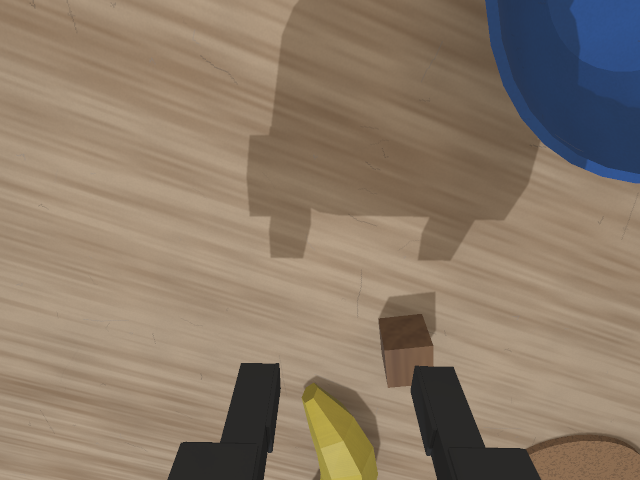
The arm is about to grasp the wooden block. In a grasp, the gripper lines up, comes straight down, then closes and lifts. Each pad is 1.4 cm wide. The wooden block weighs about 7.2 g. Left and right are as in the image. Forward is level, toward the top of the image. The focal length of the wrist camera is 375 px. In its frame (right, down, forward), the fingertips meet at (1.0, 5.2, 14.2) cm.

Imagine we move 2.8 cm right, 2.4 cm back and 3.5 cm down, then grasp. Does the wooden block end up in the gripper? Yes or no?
Yes

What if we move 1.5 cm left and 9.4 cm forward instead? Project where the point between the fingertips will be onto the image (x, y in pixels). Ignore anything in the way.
(298, 119)

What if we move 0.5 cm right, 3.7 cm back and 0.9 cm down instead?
(354, 420)

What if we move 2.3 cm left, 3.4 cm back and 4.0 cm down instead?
(296, 362)
